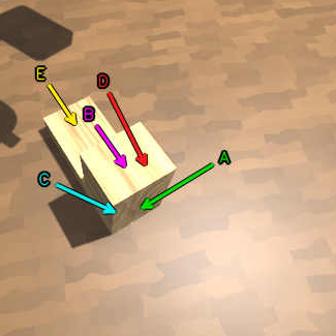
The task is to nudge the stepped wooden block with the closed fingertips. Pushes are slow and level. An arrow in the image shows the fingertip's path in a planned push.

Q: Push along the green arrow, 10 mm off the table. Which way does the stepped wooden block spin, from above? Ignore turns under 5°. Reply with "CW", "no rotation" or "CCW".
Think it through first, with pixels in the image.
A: The push goes from (212, 165) to (142, 207).
In the image, it goes mostly left.
The center of mass is at (111, 168). Projected to the push's height, it's at (111, 176).
The push's line passes below the center of mass.
Pushing left, below the center of mass, turns it clockwise.
Answer: CW
